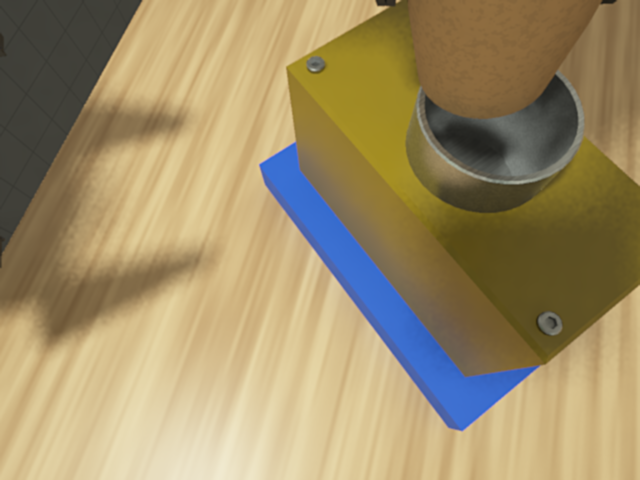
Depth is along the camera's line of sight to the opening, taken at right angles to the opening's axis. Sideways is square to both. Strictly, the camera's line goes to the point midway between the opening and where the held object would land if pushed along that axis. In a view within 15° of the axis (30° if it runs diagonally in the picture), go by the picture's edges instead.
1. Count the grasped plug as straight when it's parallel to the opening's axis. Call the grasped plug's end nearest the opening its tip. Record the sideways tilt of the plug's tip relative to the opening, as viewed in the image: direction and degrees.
Right, 8°
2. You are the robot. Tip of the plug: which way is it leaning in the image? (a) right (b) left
a
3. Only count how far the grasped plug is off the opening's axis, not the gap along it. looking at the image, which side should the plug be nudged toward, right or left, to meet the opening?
right
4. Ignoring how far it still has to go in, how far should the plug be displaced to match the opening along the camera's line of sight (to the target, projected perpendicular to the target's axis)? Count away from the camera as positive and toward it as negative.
-6.3 mm
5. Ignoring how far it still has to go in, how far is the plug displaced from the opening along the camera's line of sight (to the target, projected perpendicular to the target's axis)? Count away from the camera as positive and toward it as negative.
+6.3 mm
